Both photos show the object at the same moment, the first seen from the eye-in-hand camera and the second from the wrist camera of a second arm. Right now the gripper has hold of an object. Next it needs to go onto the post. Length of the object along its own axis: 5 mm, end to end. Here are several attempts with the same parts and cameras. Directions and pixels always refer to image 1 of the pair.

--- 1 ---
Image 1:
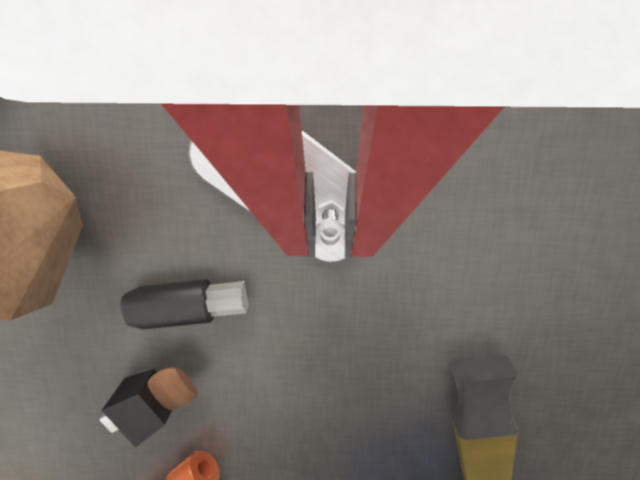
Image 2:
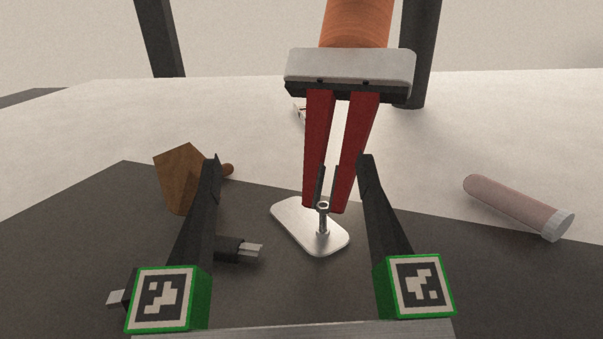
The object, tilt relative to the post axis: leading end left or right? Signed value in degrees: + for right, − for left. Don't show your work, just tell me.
0
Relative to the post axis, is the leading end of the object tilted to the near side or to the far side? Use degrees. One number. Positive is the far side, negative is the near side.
0
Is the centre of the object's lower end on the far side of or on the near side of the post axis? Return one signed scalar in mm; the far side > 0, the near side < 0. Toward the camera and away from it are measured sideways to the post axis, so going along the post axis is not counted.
0.0

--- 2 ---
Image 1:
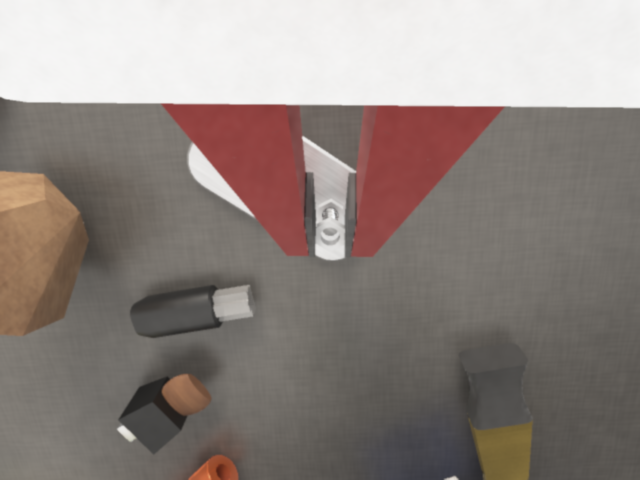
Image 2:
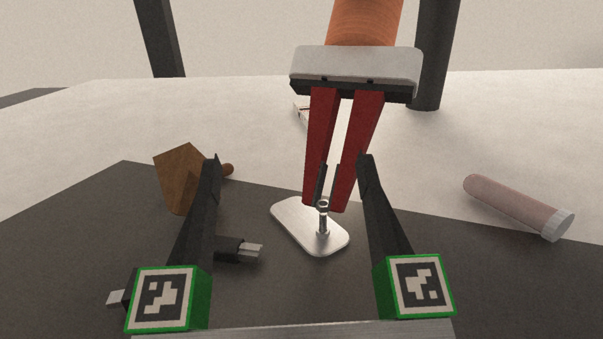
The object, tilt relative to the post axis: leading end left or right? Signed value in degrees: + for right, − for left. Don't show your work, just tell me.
0
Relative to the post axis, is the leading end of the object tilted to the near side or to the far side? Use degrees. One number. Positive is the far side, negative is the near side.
0
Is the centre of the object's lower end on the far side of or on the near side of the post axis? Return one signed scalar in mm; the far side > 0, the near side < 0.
0.0

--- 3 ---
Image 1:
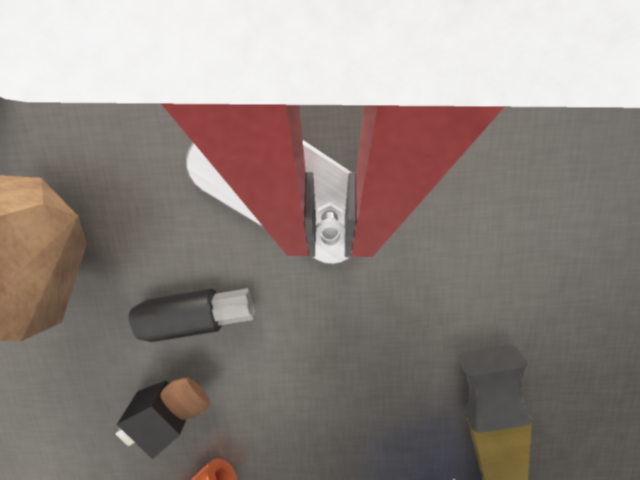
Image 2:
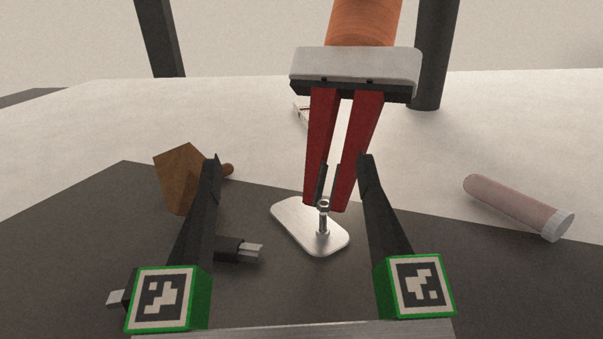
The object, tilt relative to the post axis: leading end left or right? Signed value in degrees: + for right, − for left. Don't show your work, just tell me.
-2
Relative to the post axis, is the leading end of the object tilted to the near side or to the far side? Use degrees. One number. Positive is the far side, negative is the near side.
1
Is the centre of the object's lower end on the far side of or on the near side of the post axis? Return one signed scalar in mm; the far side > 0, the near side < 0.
-1.1

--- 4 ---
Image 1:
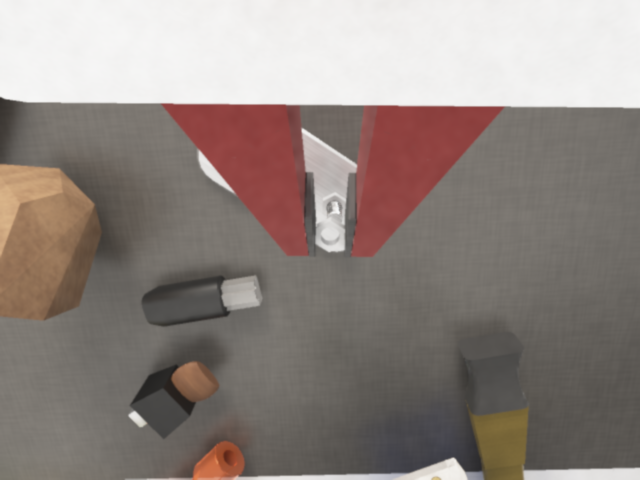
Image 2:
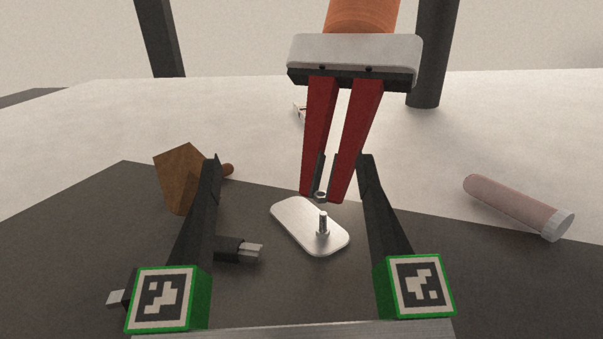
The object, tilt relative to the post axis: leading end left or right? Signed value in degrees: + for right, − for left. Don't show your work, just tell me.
0
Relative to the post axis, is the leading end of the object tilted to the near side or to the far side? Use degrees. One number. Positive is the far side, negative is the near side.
0
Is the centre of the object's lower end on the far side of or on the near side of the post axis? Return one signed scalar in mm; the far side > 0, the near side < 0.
0.7

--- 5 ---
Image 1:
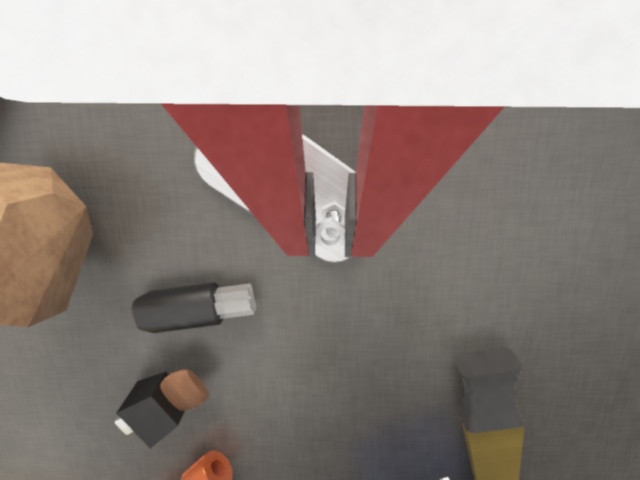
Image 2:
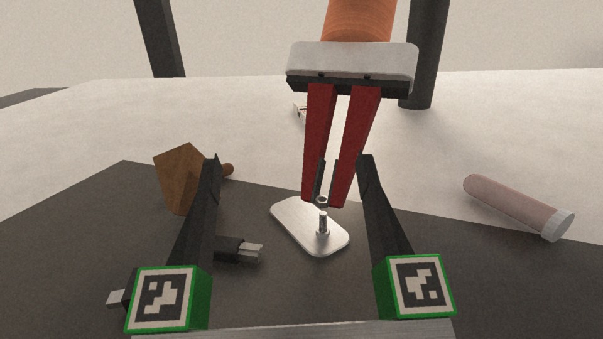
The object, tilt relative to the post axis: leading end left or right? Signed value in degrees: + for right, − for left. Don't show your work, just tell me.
0
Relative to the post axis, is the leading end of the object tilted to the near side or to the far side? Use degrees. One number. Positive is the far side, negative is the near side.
0
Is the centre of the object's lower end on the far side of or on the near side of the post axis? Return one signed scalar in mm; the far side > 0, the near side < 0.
-1.6
